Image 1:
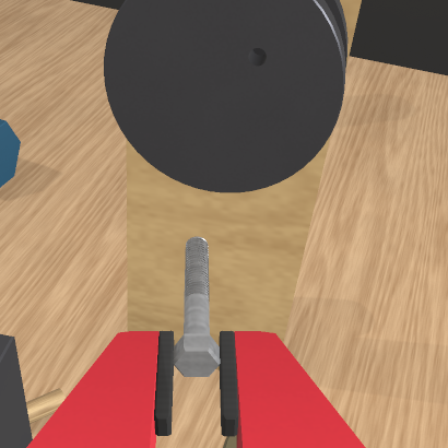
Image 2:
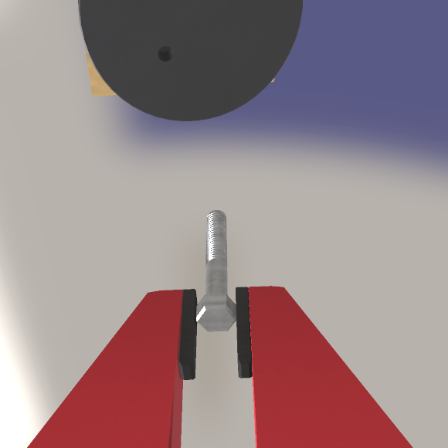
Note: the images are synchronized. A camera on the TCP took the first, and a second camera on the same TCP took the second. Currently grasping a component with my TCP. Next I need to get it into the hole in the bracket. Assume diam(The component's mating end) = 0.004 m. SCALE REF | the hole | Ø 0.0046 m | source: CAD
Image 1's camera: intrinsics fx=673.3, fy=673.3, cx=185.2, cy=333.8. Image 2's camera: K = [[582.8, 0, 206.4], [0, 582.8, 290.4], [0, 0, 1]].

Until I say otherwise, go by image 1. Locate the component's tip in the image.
(196, 245)
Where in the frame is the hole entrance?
(257, 57)
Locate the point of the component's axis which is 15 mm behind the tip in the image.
(196, 303)
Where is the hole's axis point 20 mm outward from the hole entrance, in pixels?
(246, 90)
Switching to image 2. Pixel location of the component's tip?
(216, 217)
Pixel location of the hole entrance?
(165, 53)
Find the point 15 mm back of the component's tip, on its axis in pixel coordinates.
(216, 268)
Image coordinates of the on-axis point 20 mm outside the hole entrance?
(174, 83)
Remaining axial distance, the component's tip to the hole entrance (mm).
81 mm
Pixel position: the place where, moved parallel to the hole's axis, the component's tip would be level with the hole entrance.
(166, 53)
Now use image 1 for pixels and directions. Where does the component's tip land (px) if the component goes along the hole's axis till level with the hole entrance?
(256, 56)
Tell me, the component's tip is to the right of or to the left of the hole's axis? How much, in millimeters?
0 mm
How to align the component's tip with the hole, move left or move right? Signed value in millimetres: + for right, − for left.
0
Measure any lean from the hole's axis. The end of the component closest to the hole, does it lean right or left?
It leans left.
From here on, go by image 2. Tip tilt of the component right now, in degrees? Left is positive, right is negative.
-10°
